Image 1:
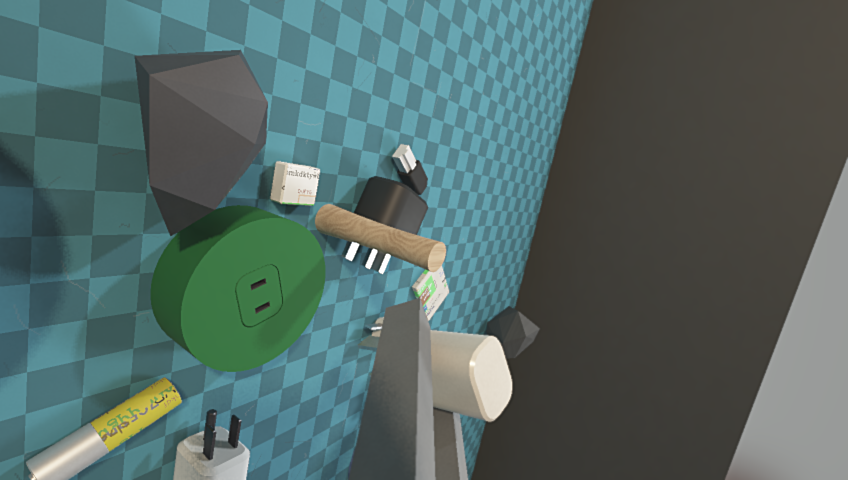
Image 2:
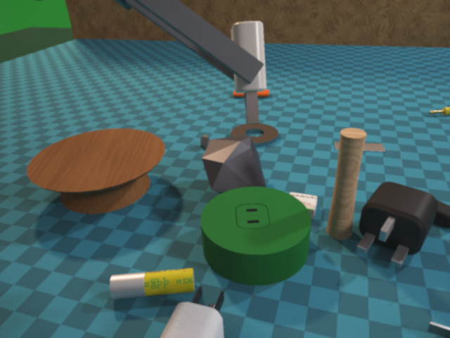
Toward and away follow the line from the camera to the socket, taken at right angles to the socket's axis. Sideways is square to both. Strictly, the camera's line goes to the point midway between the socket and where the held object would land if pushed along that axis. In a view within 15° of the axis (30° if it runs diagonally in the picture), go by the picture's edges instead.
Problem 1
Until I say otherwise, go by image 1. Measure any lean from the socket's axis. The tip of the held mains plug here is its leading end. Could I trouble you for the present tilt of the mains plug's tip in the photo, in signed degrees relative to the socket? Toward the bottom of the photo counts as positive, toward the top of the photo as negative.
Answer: +12°

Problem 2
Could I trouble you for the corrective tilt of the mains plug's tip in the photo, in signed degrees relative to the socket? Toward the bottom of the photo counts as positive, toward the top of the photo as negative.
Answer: -12°

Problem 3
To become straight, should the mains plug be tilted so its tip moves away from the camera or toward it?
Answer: It should be tilted so its tip moves toward the camera.

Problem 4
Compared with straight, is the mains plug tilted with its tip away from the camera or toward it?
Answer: It's tilted with its tip away from the camera.

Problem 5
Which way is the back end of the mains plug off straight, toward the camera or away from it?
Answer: Toward the camera, by 18°.
